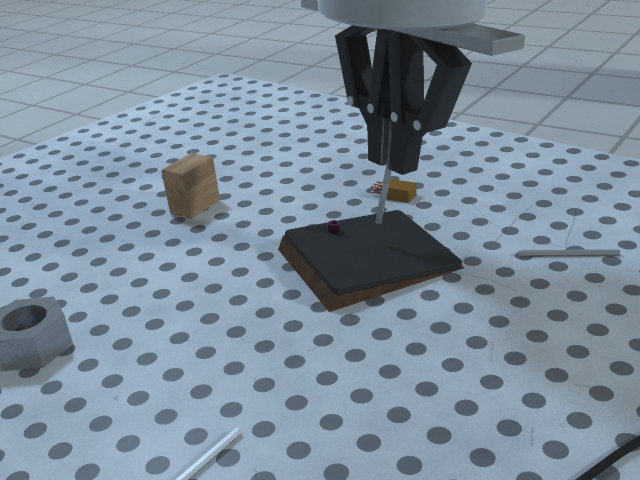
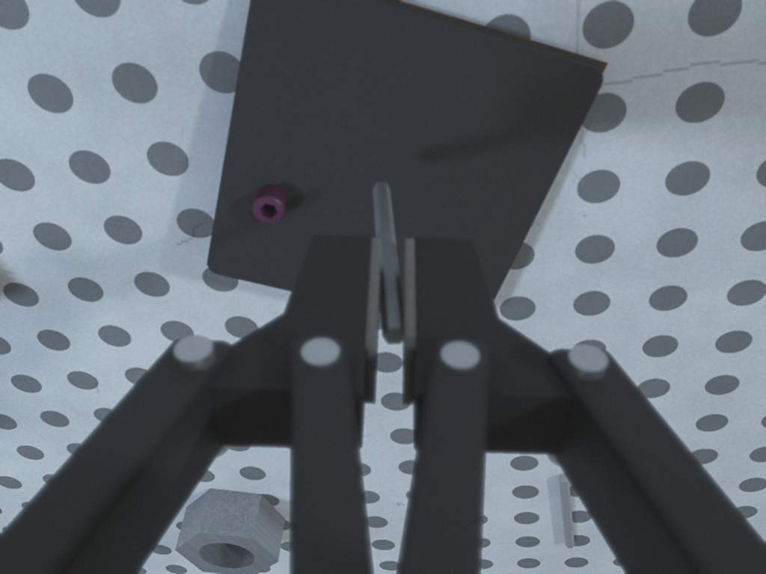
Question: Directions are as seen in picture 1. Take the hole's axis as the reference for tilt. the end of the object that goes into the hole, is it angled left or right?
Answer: left
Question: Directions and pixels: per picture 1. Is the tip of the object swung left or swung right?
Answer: It's swung left.
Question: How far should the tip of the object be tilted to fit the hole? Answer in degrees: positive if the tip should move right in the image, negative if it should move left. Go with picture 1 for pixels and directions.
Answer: +7°
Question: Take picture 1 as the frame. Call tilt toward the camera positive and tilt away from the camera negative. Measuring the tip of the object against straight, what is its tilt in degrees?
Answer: +2°
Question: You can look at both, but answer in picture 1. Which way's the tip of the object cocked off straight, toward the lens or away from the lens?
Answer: Toward
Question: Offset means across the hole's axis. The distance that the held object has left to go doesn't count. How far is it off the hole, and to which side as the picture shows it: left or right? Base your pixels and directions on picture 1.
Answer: 23.0 mm to the right
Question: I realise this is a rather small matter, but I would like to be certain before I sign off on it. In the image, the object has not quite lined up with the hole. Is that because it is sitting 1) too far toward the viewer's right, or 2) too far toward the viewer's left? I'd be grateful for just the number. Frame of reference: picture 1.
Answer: 1
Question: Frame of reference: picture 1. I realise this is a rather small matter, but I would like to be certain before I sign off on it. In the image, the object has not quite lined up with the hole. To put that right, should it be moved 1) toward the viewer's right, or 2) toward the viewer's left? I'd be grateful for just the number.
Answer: 2
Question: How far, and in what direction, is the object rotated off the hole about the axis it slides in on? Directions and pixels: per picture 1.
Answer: 15 degrees counterclockwise
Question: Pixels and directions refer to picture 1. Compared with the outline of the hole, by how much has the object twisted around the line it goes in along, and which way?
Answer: Anticlockwise, 15°.
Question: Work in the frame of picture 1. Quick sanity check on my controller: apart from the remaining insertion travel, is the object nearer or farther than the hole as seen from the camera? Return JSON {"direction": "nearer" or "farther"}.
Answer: {"direction": "nearer"}
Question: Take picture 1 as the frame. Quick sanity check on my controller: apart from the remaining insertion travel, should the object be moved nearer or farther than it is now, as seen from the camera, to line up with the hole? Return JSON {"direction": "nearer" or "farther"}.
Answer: {"direction": "farther"}
